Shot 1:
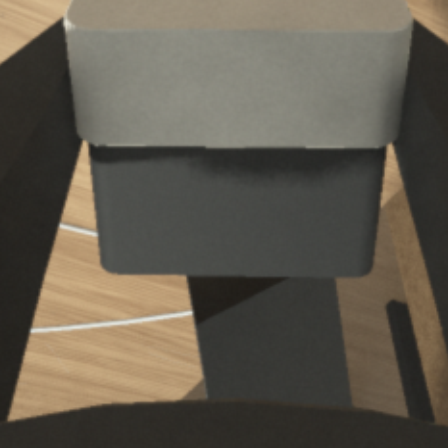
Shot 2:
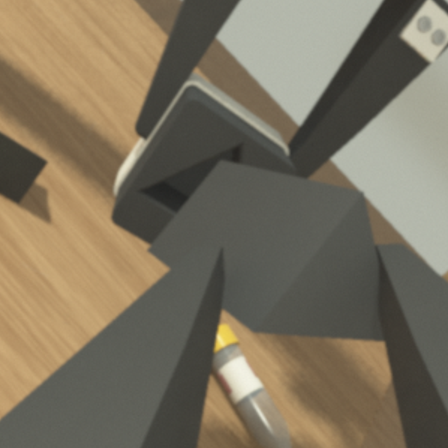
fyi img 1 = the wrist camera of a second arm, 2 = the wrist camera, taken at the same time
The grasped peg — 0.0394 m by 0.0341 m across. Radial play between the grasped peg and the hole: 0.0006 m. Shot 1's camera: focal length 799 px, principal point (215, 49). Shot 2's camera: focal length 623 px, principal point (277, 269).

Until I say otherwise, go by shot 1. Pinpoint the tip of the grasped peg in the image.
(236, 274)
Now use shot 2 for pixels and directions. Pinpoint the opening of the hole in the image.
(204, 196)
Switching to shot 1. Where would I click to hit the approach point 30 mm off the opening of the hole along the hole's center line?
(235, 279)
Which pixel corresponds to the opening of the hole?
(236, 176)
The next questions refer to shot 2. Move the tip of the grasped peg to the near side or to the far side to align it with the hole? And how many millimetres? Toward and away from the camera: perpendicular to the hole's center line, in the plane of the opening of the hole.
0 mm
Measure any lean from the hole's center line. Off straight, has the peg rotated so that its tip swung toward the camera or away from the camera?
Away from the camera
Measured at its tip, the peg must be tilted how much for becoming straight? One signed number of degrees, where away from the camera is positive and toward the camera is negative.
-10°
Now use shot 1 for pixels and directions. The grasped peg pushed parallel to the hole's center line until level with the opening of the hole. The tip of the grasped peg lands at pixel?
(237, 175)
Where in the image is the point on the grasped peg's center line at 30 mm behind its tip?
(255, 392)
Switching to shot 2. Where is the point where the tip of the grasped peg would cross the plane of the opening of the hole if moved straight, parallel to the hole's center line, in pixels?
(204, 197)
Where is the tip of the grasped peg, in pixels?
(207, 225)
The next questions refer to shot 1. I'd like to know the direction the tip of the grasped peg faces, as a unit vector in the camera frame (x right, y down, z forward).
[-0.15, -0.98, -0.16]
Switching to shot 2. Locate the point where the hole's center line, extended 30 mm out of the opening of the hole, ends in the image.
(208, 226)
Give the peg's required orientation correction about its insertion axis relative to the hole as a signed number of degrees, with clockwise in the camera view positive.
20°
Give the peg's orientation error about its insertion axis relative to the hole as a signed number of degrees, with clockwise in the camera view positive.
-20°
